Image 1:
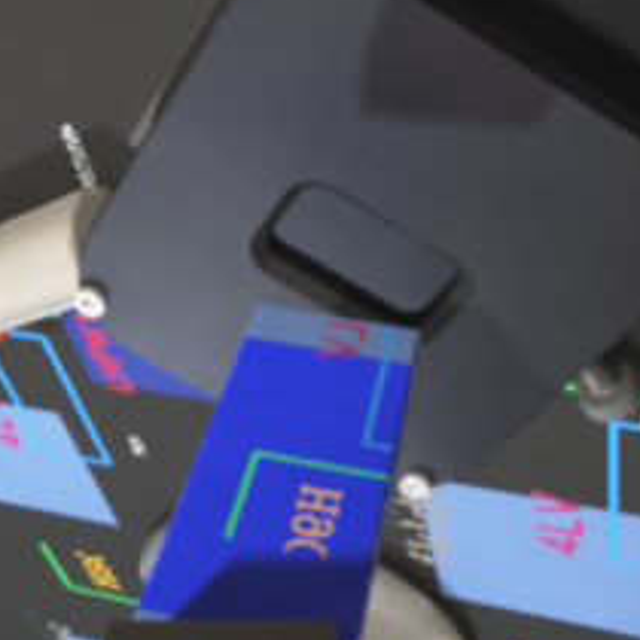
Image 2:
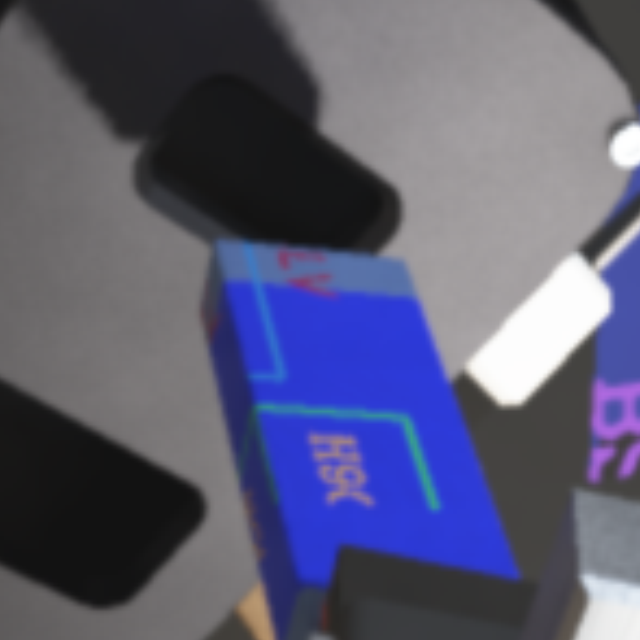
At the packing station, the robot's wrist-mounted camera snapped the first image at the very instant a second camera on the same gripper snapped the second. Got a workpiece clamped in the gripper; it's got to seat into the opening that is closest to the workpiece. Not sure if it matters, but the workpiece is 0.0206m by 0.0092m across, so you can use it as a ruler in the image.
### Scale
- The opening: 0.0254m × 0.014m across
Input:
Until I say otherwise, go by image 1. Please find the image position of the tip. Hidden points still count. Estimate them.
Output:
(336, 343)
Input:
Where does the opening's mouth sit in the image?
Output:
(361, 268)
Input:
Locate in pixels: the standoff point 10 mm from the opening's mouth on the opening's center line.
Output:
(351, 313)
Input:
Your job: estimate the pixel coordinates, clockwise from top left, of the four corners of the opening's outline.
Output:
(308, 186), (468, 282), (410, 345), (256, 255)
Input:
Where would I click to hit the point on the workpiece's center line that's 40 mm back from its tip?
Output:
(267, 574)
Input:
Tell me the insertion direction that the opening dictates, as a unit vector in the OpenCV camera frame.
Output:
[0.22, -0.60, 0.77]
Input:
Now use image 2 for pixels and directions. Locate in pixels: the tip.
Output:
(301, 283)
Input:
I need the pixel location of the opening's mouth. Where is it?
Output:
(271, 195)
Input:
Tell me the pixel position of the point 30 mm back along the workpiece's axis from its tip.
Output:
(356, 469)
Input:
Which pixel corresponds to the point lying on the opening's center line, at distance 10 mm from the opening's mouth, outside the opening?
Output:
(284, 242)
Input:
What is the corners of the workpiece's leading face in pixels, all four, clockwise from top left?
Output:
(218, 241), (397, 260), (380, 321), (205, 305)
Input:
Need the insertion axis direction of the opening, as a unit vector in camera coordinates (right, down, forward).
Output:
[-0.21, -0.70, 0.68]
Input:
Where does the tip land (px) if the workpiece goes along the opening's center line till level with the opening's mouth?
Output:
(278, 200)
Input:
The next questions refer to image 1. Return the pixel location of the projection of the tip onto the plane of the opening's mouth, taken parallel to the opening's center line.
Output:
(354, 265)
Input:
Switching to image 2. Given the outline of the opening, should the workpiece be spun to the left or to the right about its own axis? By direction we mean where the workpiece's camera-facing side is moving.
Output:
Right
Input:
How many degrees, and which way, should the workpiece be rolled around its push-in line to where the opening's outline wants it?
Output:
28° clockwise.
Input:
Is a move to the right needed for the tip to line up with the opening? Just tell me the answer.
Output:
No
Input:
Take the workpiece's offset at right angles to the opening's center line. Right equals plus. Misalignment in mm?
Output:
0.7 mm
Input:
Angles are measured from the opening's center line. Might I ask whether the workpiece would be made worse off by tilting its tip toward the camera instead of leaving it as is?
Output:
Yes
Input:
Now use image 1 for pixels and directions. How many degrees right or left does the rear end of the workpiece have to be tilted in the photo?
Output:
2° right.
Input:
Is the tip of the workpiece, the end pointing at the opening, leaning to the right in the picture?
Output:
Yes
